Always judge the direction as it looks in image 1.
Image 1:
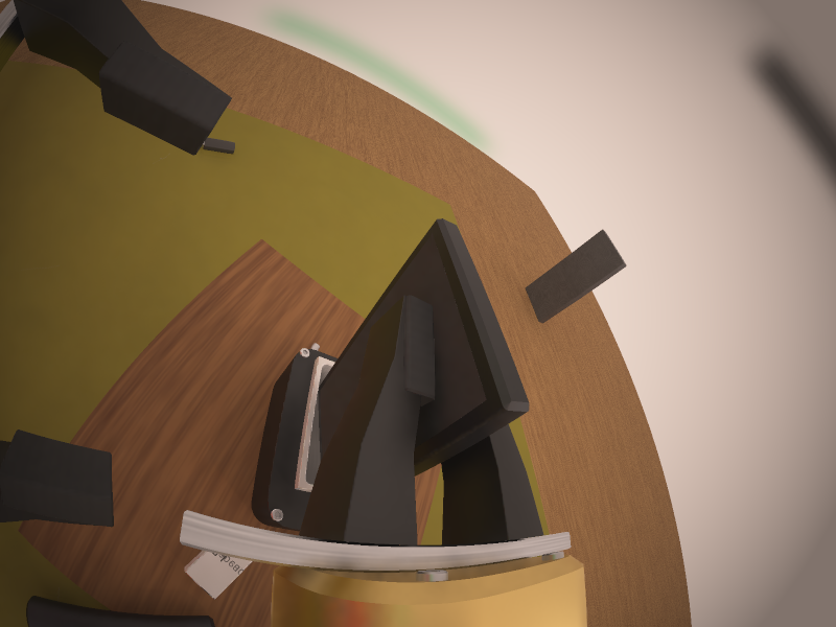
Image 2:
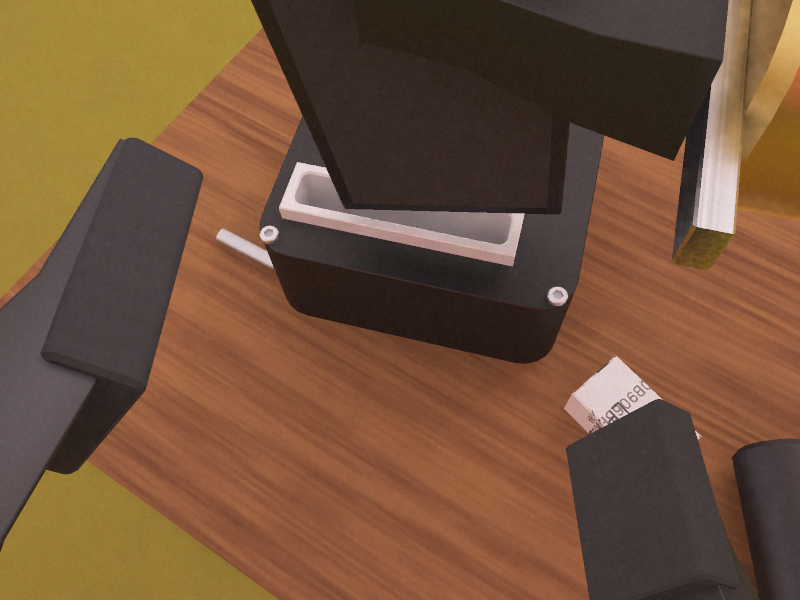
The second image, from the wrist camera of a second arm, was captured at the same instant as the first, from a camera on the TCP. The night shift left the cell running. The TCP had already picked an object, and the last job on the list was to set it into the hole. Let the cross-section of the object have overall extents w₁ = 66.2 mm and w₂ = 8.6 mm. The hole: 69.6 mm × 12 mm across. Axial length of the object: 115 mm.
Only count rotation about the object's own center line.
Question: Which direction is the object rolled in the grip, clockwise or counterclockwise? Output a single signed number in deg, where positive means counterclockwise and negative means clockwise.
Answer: 7
